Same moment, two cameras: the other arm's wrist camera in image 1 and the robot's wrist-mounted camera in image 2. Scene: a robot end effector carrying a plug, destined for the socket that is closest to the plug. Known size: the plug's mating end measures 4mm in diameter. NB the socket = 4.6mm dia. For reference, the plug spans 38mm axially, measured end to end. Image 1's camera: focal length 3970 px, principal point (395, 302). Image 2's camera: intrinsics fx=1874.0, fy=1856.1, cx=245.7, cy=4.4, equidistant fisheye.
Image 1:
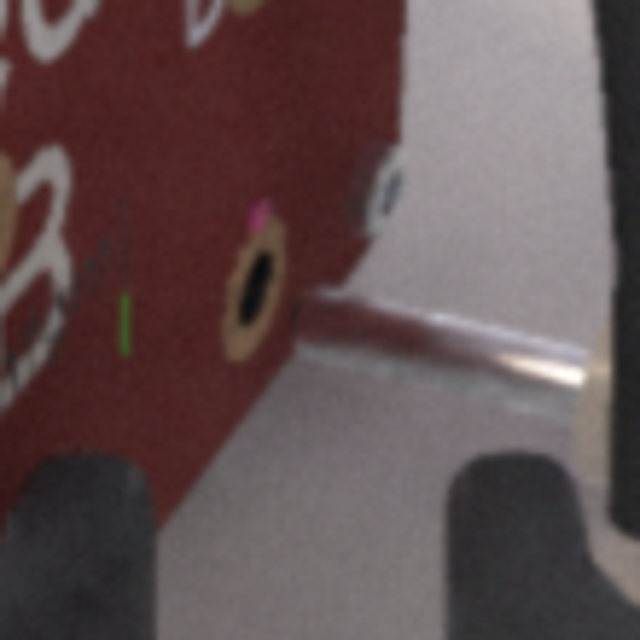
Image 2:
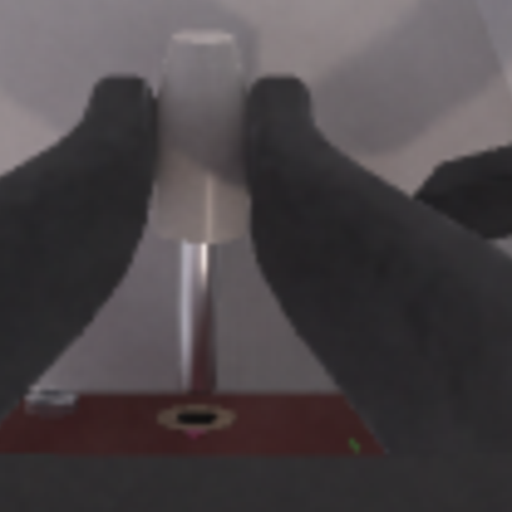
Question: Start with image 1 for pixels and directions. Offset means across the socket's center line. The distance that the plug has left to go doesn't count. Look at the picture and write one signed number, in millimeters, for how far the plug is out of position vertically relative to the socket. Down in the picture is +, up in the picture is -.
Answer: +0.9 mm

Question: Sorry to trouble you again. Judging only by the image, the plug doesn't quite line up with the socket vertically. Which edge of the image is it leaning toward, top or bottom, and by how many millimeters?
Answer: Bottom, 0.9 mm

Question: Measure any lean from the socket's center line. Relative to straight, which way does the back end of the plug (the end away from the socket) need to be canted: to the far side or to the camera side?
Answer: Far side

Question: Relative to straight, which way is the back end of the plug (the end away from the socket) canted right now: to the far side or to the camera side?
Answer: Camera side

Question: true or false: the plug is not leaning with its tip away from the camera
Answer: false

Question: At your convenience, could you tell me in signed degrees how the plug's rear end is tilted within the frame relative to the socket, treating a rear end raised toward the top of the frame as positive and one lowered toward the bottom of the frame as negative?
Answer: +2°

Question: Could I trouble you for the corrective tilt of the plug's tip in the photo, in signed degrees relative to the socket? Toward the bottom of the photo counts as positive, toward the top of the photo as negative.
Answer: -2°
